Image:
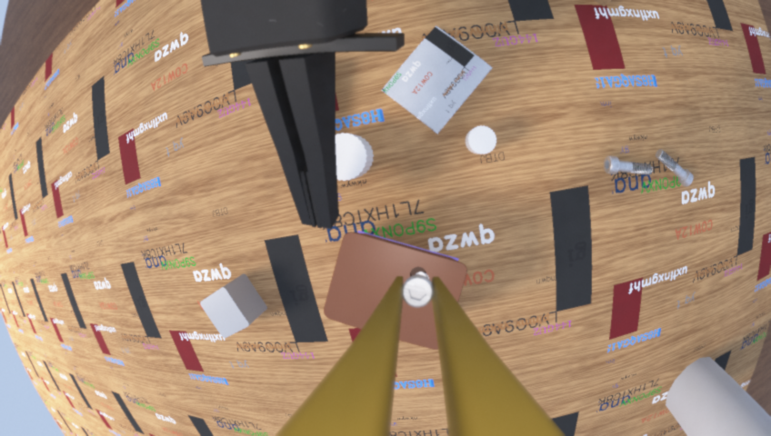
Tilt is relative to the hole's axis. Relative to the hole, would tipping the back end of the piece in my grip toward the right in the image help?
Yes

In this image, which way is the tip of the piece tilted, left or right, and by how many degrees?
Right, 4 degrees

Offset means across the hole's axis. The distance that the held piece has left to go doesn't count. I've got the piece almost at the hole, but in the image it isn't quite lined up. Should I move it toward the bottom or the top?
top

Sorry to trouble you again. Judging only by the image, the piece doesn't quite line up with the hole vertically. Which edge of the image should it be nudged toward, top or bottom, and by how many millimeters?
Top, 1.1 mm

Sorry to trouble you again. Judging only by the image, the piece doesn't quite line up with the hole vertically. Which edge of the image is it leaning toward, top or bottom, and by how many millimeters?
Bottom, 1.1 mm

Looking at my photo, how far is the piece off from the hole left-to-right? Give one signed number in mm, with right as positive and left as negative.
+1.3 mm

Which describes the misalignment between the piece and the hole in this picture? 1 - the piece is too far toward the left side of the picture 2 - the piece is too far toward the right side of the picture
2

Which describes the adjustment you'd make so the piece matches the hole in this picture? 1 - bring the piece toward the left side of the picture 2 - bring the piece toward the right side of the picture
1
